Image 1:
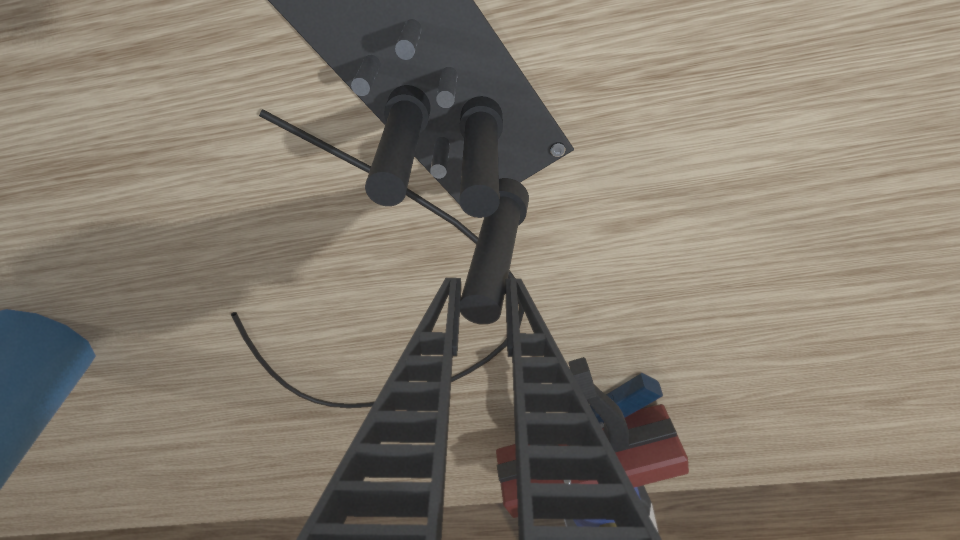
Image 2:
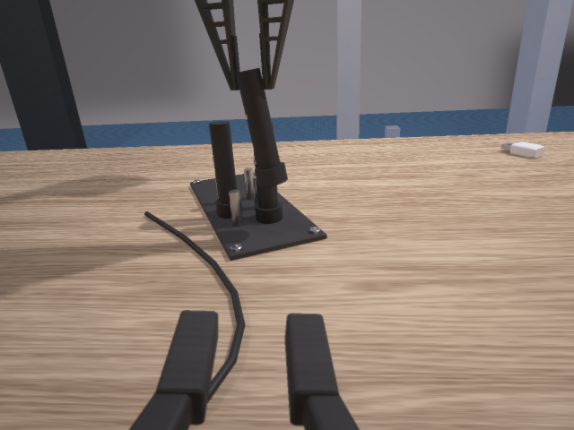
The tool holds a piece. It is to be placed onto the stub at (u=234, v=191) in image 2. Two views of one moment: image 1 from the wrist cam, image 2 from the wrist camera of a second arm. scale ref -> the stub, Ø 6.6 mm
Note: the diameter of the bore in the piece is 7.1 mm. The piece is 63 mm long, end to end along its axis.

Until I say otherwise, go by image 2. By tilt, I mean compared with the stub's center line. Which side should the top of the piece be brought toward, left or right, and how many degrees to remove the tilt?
Right, 8°
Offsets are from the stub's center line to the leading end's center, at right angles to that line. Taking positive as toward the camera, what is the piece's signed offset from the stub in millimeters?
+16 mm
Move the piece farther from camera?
Yes
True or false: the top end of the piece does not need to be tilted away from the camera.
True
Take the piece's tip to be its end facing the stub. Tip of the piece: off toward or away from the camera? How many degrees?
Toward, 4°
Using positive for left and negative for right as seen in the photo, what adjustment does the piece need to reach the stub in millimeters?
+24 mm
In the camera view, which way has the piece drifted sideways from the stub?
To the right
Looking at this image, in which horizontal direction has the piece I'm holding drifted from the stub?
To the right.
